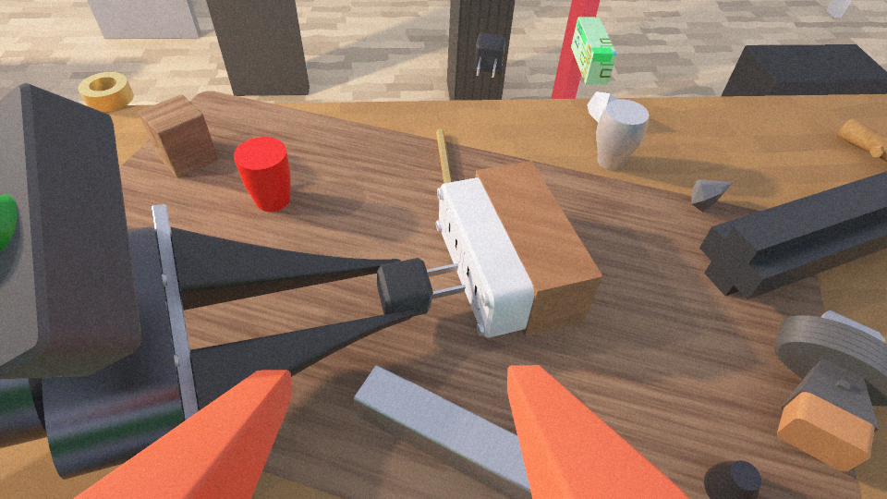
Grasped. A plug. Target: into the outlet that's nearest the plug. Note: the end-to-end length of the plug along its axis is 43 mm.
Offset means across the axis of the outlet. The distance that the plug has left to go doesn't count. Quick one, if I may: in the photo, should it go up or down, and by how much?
Down, 2.9 mm

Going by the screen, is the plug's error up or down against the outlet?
The error is up on the screen.

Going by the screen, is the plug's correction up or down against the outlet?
The correction is down on the screen.
